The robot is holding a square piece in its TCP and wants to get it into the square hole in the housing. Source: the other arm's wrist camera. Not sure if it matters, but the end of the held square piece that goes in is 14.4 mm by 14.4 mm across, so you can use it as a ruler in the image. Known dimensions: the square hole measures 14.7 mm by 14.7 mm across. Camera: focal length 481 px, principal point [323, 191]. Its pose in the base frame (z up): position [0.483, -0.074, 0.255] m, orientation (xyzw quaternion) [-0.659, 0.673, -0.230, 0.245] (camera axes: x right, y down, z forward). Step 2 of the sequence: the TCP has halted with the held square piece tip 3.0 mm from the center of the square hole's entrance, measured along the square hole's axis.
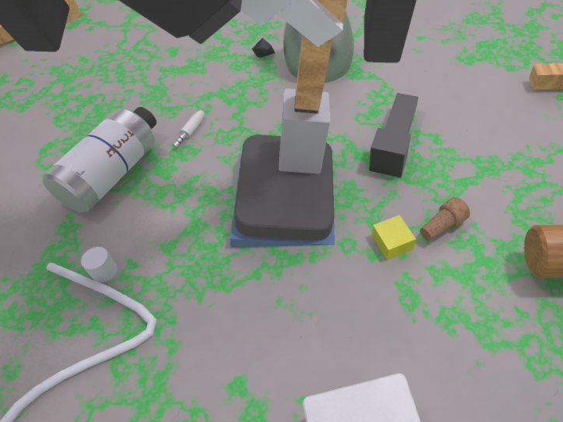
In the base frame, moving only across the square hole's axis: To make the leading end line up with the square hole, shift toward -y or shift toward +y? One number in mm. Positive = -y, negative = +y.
0

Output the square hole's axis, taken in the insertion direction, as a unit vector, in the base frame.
[0.00, 0.15, -0.99]

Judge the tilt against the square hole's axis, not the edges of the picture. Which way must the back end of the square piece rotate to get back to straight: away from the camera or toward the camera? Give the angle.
Away from the camera, 11°

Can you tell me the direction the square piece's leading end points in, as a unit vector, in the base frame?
[0.19, 0.15, -0.97]

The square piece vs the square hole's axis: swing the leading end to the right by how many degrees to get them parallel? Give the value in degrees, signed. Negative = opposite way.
+1
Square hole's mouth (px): [306, 104]
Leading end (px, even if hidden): [307, 100]
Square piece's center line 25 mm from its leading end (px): [311, 72]
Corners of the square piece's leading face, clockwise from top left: [297, 91], [317, 93], [317, 110], [296, 108]
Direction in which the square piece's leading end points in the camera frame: [-0.13, 0.47, 0.87]
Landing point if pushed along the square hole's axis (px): [306, 104]
